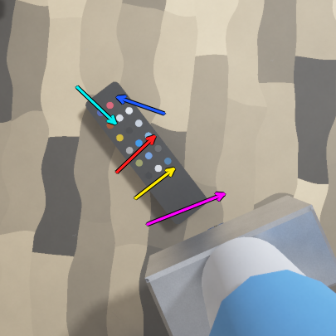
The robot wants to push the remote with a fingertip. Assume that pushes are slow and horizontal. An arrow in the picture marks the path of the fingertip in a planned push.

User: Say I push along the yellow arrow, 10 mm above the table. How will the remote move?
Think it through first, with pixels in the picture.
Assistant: The push goes from (135, 198) to (173, 168).
In the picture, it goes mostly right.
The center of mass is at (146, 152).
The push's line passes below the center of mass.
Pushing right, below the center of mass, turns it counterclockwise.
Answer: It slides, and turns counterclockwise by about 30° (seen from above).
